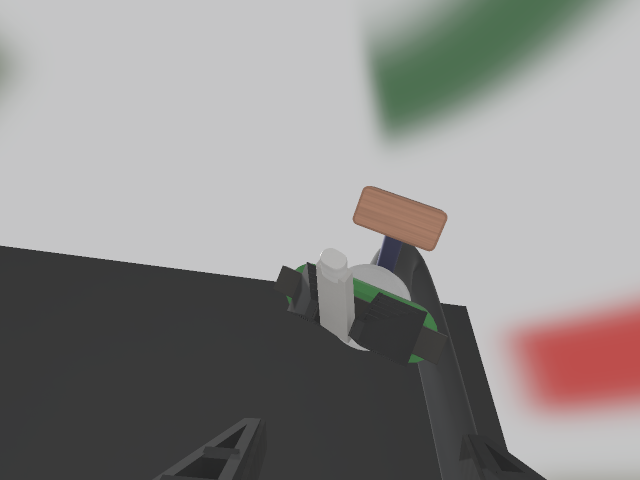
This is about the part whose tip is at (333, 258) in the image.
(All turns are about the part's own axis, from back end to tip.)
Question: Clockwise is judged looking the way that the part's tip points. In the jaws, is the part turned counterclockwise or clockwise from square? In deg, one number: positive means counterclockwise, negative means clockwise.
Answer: +9
